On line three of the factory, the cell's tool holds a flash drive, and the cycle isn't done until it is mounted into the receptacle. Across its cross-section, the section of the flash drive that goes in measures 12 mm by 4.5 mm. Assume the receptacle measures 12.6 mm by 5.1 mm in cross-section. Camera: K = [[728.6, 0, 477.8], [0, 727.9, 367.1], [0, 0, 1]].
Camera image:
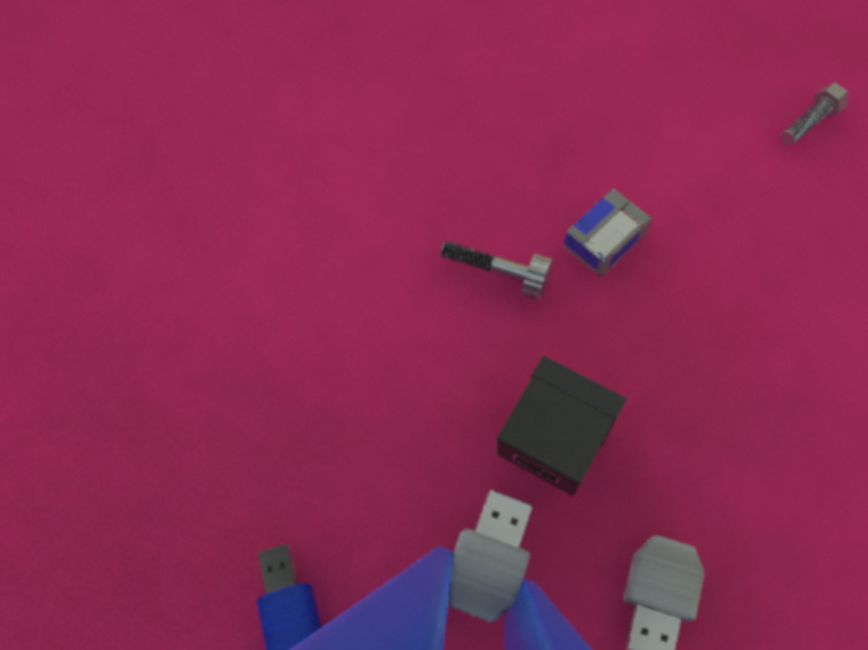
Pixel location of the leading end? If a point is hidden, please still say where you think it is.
(510, 498)
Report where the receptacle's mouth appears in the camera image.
(535, 468)
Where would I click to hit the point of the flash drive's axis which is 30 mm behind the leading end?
(472, 609)
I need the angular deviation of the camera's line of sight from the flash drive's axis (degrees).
79 degrees
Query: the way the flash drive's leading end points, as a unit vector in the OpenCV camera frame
[0.33, -0.88, 0.33]
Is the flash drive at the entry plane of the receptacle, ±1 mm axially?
no
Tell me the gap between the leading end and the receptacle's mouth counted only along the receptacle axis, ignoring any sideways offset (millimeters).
10.2 mm
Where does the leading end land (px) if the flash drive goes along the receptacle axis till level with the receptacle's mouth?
(528, 466)
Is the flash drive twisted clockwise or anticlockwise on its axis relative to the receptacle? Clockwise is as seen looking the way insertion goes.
clockwise
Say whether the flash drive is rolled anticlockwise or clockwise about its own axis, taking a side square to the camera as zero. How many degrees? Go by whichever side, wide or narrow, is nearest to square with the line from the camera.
clockwise, 6 degrees
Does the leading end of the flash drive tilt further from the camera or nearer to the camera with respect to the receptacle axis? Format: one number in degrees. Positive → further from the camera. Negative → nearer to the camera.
1
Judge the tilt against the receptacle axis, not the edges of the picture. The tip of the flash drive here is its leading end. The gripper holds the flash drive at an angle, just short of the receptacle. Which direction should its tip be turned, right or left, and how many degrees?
Right, 10 degrees
